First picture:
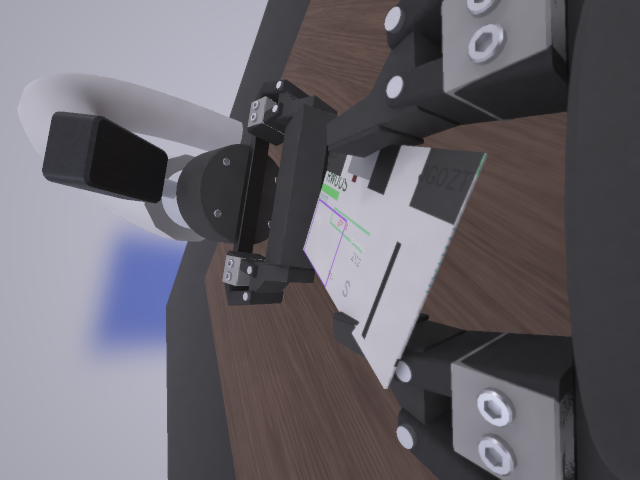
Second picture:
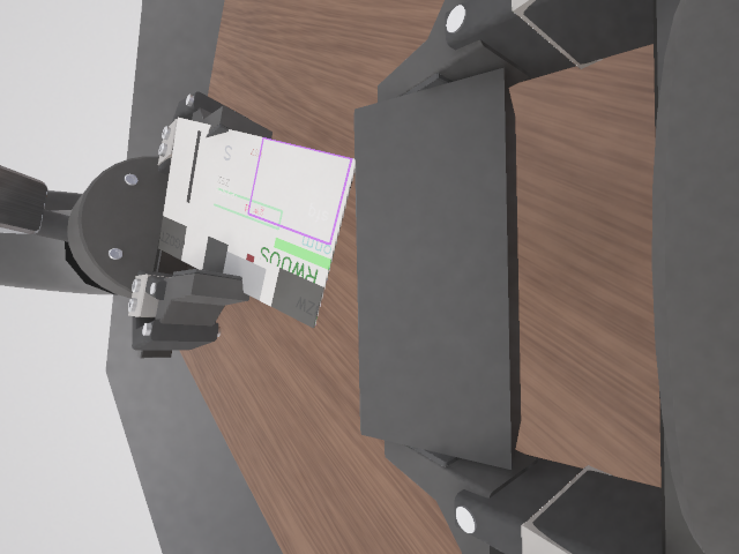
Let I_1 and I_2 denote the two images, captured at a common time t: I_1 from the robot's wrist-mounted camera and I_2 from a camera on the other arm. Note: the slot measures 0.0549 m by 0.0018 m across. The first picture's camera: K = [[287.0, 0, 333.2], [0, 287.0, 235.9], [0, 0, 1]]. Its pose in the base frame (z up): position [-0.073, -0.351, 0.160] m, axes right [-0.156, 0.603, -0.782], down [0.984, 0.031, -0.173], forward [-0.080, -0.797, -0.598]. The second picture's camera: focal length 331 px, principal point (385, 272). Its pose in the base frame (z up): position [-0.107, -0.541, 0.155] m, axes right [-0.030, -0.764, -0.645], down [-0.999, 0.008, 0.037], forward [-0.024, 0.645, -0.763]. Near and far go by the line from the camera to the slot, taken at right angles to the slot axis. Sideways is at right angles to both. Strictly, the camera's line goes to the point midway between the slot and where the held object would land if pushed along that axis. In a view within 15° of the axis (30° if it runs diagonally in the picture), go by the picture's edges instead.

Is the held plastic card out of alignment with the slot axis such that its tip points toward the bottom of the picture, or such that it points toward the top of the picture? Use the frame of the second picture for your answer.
down
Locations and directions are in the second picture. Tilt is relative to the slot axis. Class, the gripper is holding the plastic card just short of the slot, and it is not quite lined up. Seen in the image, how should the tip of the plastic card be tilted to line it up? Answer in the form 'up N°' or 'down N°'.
up 20°
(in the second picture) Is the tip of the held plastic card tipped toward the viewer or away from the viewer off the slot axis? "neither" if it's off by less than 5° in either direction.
neither
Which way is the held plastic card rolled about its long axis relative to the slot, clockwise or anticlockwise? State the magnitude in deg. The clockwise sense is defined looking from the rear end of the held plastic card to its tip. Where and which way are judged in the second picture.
2° clockwise
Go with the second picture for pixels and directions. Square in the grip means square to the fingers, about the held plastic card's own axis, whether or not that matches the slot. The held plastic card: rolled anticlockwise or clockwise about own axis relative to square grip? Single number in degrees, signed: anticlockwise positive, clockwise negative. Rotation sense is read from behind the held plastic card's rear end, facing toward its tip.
-14
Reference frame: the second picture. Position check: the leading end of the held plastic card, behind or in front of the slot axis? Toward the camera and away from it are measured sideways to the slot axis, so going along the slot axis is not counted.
in front
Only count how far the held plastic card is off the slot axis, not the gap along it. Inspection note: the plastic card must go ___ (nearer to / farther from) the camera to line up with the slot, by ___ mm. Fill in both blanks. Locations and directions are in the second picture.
Farther from, 6 mm
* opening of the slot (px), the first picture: (321, 195)
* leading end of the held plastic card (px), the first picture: (319, 197)
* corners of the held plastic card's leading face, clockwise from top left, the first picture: (335, 142), (336, 143), (305, 247), (303, 246)
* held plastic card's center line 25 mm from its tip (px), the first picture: (336, 210)
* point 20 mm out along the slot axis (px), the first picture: (337, 188)
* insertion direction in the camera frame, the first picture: [-0.40, 0.01, 0.92]
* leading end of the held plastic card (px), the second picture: (334, 248)
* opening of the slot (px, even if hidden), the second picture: (384, 261)
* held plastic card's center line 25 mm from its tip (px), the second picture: (275, 226)
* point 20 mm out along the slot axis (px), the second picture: (330, 263)
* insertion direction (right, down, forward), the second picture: [0.89, -0.02, -0.45]
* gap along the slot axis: 14 mm
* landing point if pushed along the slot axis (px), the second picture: (375, 245)
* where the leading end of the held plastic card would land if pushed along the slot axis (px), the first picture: (309, 201)
